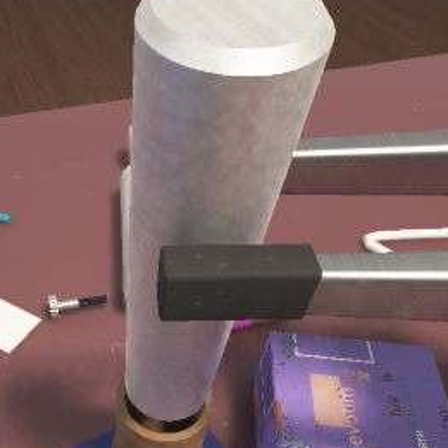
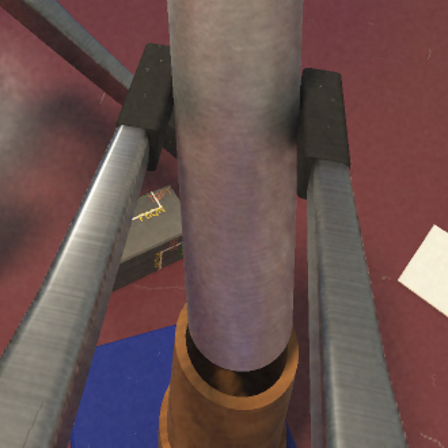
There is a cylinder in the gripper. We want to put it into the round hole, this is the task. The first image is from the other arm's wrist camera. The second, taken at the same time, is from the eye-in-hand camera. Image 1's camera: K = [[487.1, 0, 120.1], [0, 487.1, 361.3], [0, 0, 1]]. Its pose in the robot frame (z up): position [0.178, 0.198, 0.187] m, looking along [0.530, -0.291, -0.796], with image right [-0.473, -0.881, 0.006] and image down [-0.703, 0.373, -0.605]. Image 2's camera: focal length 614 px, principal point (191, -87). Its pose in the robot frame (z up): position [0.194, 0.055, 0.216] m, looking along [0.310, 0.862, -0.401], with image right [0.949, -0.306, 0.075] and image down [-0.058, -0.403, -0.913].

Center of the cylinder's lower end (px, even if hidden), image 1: (166, 385)
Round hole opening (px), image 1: (164, 398)
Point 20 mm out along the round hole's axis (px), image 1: (169, 361)
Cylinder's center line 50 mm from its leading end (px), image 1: (185, 282)
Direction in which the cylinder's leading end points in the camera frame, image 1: [0.00, 0.51, 0.86]
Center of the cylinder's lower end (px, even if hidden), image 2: (239, 320)
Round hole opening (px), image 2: (236, 339)
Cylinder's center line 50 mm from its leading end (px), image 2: (237, 169)
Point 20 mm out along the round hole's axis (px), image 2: (245, 287)
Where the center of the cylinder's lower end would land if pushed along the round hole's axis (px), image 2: (236, 339)
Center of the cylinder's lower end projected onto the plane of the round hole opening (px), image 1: (164, 398)
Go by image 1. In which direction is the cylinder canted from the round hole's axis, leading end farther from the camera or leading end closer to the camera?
Farther
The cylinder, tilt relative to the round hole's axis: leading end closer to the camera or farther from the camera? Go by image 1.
Farther
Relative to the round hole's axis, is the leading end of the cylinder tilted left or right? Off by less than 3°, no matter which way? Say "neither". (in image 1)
neither
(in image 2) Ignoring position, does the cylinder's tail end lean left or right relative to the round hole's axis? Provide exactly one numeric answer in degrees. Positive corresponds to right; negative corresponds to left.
-6.7
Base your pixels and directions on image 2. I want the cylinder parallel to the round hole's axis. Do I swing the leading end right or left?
Left
